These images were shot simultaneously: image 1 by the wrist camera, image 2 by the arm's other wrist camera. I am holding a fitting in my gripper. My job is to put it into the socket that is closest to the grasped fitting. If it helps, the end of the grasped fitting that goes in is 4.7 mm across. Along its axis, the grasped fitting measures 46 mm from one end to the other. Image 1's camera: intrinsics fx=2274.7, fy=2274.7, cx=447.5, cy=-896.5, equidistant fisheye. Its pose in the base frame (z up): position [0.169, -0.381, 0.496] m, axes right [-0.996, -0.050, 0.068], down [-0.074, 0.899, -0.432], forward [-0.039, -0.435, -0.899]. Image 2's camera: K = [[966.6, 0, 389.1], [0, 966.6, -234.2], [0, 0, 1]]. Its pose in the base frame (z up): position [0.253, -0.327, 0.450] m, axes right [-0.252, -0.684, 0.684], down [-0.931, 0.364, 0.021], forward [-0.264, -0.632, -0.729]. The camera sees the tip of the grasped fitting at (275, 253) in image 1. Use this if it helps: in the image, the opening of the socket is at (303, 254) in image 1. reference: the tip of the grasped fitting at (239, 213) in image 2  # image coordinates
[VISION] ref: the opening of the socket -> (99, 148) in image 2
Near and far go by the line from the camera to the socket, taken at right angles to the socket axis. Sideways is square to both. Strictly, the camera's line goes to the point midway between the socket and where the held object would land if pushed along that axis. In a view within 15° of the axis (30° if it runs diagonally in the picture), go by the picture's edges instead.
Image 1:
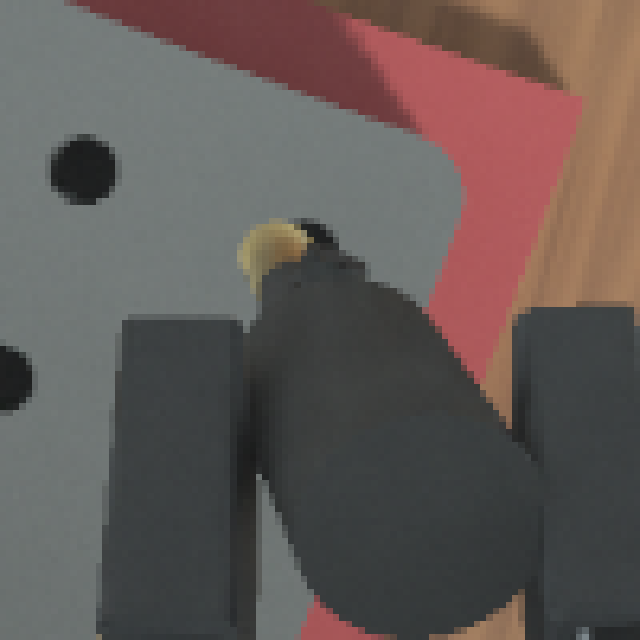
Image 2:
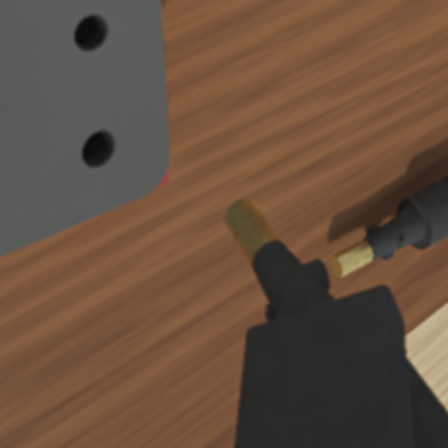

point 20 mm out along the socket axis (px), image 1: (305, 269)
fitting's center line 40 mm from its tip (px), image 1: (398, 483)
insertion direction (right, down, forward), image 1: [-0.07, 0.43, 0.90]
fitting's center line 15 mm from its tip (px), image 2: (291, 291)
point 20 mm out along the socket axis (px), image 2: (163, 191)
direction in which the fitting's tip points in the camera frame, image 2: [-0.55, -0.25, 0.80]
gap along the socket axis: 37.6 mm
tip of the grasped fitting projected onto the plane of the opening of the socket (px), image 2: (105, 129)
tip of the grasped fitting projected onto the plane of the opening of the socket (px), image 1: (278, 227)

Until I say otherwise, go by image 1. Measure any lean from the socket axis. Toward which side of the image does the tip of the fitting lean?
Left

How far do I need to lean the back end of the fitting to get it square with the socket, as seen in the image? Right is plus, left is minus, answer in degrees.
-8.8°

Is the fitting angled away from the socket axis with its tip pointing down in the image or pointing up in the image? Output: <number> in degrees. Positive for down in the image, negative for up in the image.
-13.4

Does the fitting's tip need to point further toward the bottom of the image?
Yes

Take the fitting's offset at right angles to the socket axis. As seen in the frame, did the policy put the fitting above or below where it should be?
Above

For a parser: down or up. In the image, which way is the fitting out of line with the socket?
up
